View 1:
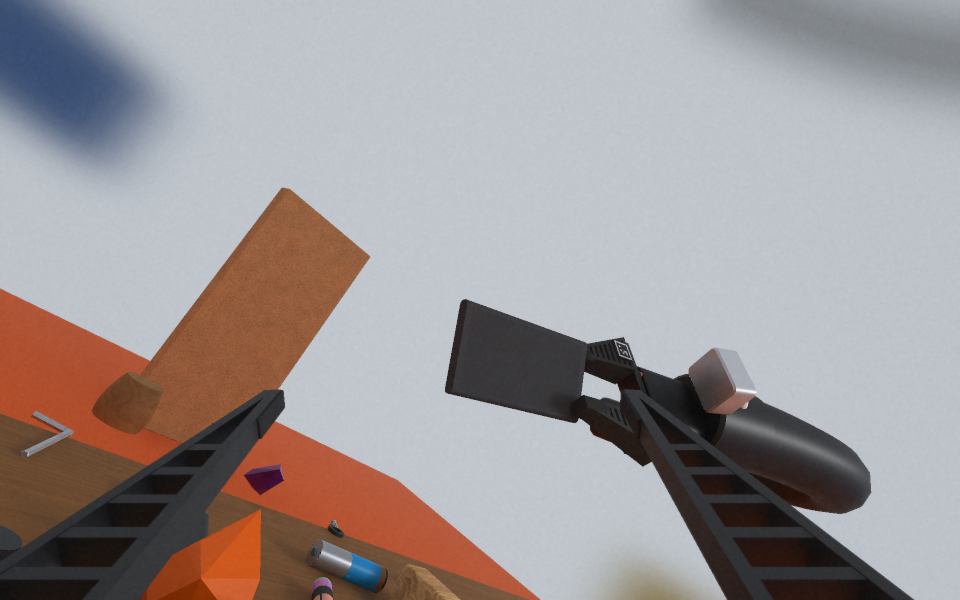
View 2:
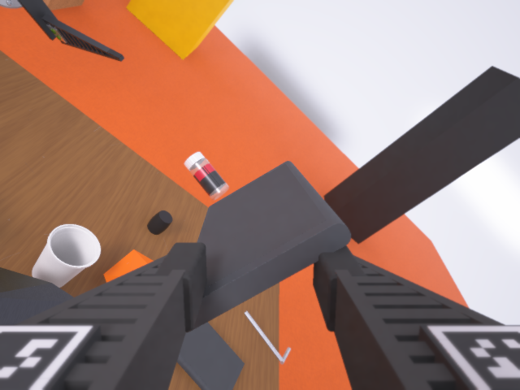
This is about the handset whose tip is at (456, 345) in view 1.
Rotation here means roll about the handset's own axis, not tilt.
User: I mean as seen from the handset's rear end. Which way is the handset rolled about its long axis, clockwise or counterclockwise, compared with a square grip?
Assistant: Counterclockwise

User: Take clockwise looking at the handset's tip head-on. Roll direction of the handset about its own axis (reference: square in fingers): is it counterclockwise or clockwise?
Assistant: Clockwise

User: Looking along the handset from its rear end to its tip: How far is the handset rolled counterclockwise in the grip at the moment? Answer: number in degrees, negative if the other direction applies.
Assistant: 30

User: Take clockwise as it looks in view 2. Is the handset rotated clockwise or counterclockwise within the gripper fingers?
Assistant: Counterclockwise
